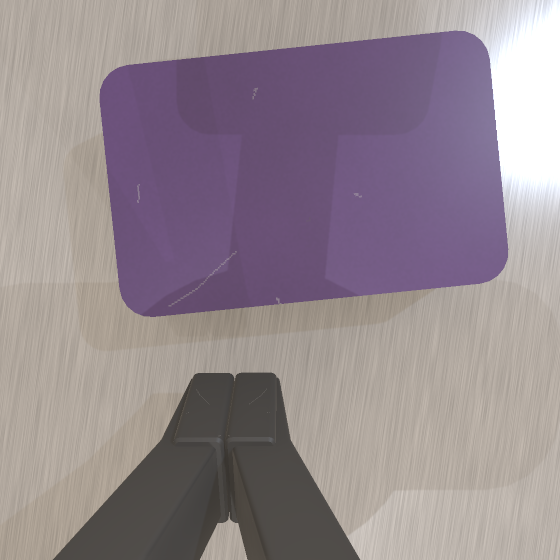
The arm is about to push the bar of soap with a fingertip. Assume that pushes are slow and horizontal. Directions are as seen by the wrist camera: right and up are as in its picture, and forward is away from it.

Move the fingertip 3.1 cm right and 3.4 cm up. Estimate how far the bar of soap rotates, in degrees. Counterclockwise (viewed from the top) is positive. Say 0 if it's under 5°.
16
